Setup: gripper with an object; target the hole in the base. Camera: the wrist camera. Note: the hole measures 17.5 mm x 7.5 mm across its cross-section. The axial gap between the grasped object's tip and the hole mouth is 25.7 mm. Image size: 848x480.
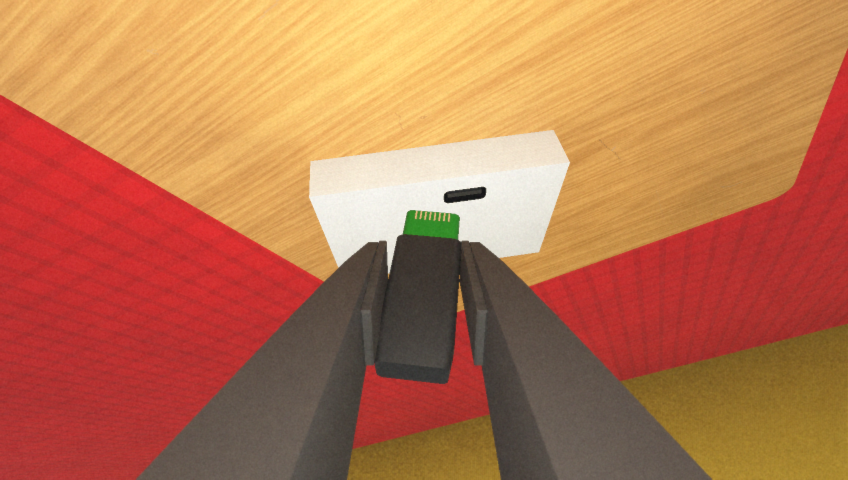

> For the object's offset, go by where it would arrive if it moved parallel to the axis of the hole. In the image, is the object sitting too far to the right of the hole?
No

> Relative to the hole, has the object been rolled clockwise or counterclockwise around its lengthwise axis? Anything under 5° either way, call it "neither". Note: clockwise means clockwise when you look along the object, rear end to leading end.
neither

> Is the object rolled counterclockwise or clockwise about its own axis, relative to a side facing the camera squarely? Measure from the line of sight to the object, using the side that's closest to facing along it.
counterclockwise

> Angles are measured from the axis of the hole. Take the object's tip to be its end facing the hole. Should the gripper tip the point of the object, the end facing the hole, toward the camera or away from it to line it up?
Toward the camera

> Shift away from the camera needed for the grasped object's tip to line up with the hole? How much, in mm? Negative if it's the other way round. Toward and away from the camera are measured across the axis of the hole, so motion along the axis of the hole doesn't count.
22.5

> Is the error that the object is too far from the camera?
No
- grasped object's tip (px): (433, 218)
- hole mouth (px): (465, 195)
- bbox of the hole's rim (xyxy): [443, 186, 486, 203]
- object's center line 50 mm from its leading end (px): (412, 366)
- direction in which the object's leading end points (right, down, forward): [0.11, -0.76, 0.64]
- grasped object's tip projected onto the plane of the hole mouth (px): (422, 164)
